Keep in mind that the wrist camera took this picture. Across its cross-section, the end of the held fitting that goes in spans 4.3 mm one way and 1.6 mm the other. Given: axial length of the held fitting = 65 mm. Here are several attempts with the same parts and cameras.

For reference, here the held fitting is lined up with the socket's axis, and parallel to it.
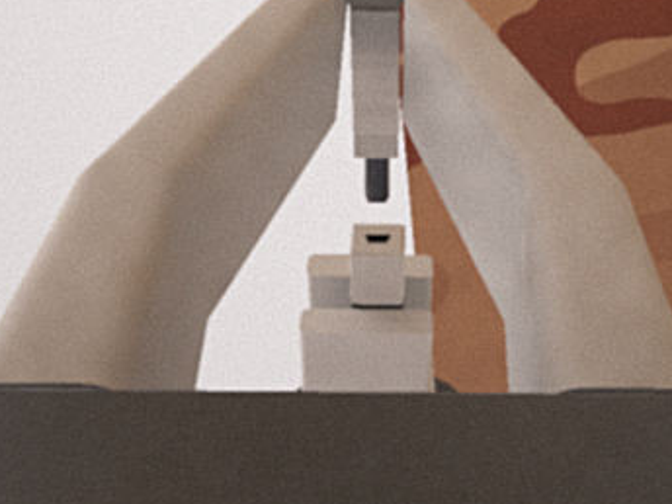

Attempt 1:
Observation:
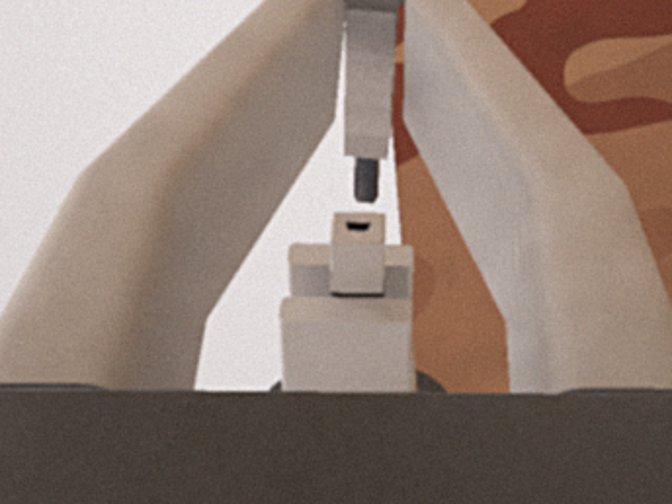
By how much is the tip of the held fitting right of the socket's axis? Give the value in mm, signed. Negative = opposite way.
1

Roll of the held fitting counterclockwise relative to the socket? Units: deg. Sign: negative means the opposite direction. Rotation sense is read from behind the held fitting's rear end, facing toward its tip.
-4

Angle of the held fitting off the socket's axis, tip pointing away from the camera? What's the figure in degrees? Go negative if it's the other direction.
0
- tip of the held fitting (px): (365, 199)

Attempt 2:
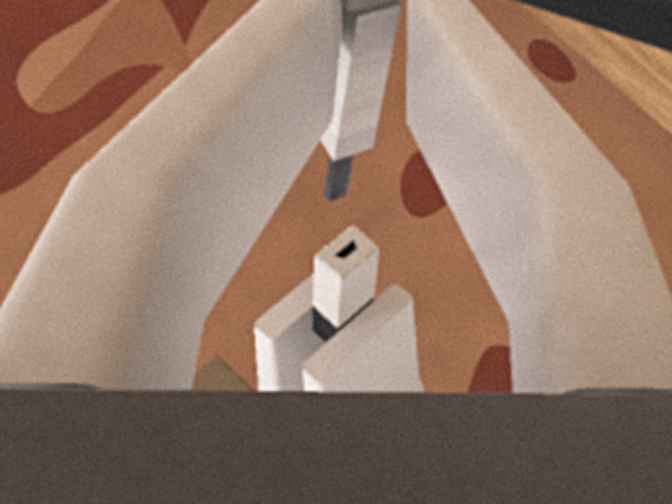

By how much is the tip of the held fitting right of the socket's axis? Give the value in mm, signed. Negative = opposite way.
-2

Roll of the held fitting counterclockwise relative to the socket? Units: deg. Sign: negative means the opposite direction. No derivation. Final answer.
-17

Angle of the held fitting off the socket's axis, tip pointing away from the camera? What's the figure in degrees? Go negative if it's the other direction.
0
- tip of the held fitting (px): (336, 195)

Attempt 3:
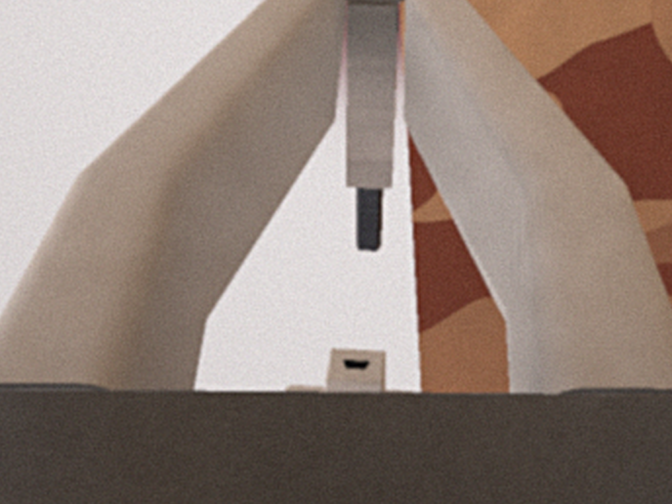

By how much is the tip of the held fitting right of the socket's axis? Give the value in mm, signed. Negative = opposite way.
2

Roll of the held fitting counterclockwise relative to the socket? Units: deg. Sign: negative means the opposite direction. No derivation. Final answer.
2

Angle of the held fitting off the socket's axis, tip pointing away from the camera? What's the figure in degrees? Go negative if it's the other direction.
-4
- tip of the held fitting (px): (368, 248)

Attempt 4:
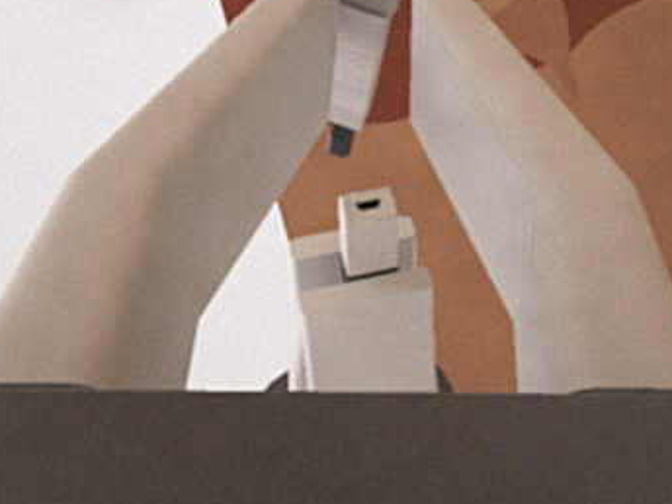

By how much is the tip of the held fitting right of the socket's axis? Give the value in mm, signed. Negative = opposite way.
-5

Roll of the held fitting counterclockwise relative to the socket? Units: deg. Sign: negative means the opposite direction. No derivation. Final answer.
-31

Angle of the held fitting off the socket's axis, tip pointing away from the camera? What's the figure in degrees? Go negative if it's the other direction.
12
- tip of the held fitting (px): (337, 152)

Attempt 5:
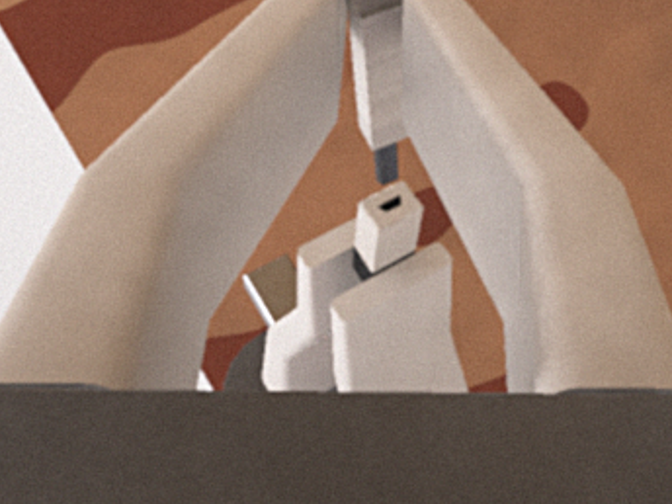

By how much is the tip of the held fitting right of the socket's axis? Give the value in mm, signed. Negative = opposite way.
-1

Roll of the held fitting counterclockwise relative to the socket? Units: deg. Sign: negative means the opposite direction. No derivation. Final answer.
-8

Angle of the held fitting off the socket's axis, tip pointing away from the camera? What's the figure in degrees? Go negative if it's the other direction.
-1
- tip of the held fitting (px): (388, 179)

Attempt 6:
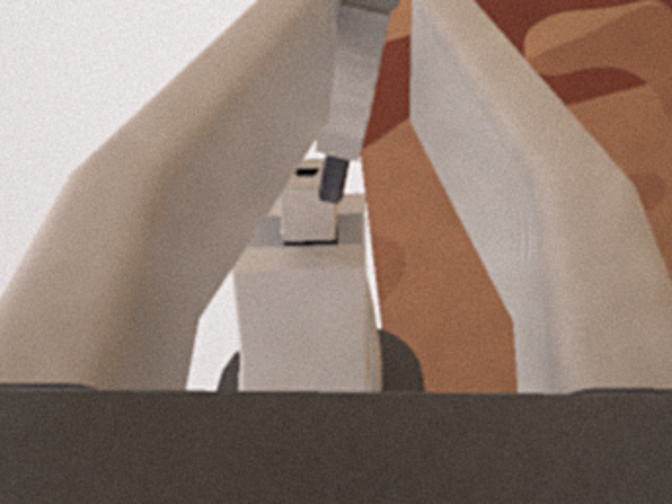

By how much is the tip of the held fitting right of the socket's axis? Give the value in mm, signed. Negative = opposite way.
4

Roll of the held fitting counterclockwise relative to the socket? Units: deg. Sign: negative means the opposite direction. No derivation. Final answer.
-12
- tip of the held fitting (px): (329, 199)

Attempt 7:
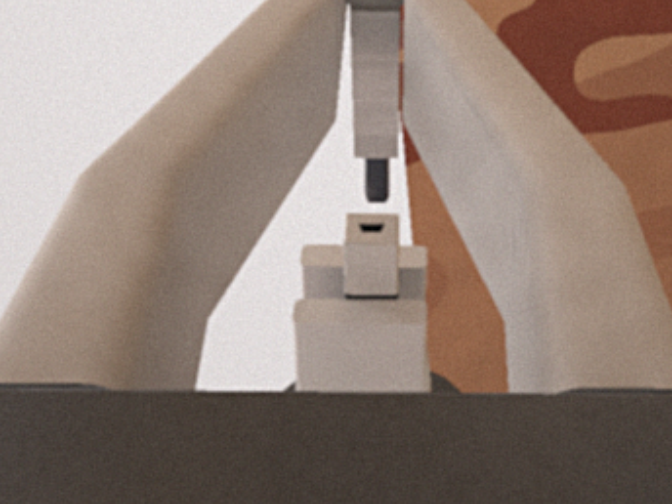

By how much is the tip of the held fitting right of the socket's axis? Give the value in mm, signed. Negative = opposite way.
1

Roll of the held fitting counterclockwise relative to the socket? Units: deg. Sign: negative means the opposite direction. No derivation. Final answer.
0

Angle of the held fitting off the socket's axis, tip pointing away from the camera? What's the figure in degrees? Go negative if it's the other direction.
0
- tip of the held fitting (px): (377, 199)
